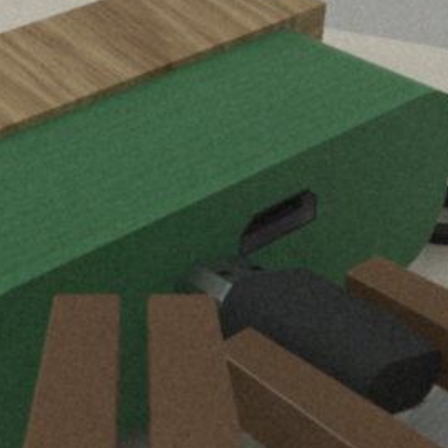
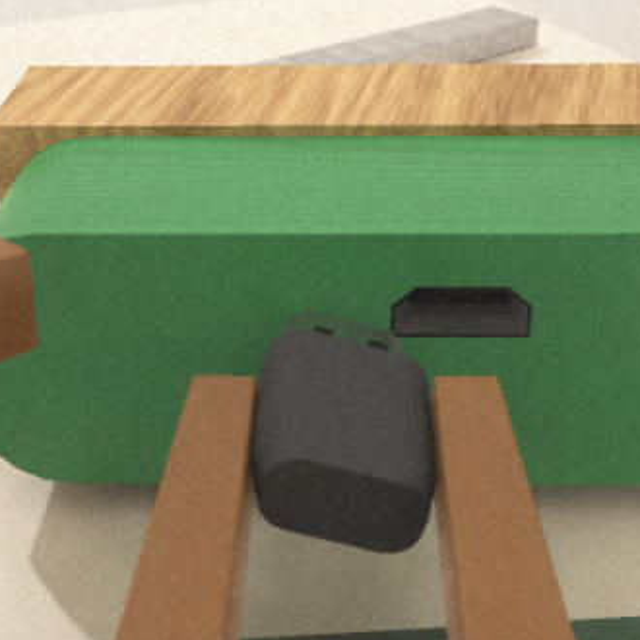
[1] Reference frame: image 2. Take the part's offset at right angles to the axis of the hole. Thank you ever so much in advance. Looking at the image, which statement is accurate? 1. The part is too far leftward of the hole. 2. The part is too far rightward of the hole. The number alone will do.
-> 1

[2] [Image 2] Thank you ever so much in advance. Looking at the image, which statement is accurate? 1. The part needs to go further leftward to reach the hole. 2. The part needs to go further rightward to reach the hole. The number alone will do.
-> 2

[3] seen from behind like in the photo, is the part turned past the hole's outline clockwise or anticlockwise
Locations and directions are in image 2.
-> clockwise

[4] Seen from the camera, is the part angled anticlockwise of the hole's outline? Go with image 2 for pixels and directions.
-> No

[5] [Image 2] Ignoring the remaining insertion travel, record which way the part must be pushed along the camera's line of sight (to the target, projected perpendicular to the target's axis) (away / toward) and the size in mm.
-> Toward, 2 mm
